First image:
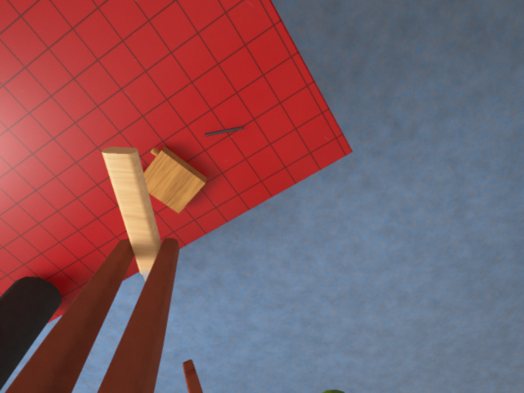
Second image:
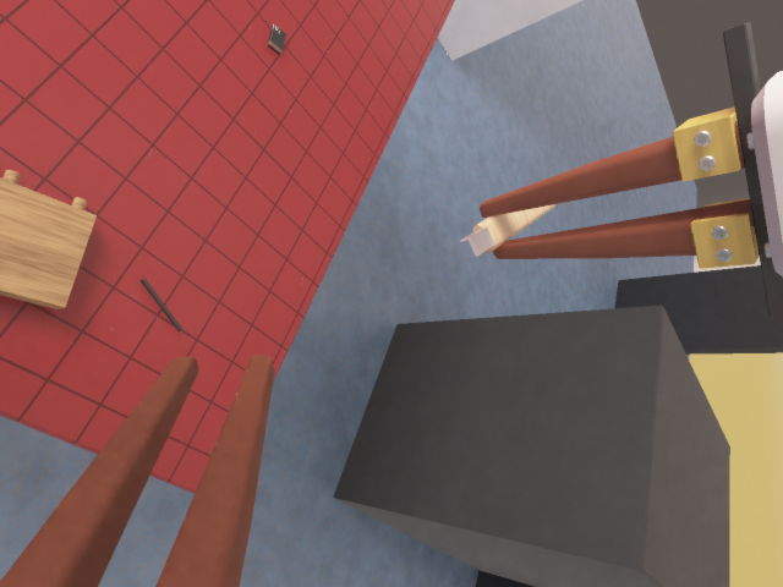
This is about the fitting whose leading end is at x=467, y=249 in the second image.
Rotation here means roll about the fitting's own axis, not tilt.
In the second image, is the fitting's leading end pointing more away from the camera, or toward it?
Toward
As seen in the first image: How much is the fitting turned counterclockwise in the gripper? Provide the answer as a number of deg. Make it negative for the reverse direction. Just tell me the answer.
-8
